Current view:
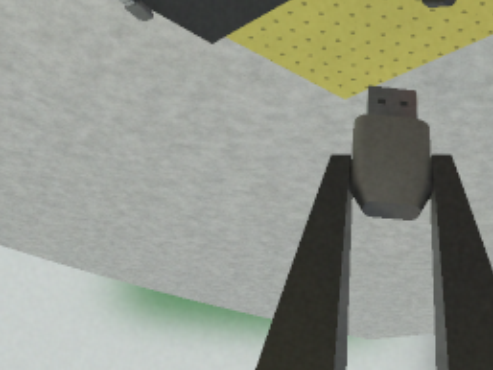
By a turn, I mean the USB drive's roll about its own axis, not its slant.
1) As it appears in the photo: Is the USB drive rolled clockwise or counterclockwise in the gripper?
clockwise
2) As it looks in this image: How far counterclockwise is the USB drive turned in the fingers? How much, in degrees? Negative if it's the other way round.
-8
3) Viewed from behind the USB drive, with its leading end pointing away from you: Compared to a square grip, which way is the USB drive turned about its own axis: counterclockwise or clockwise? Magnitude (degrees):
clockwise, 8 deg
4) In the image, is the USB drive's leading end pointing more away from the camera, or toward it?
away
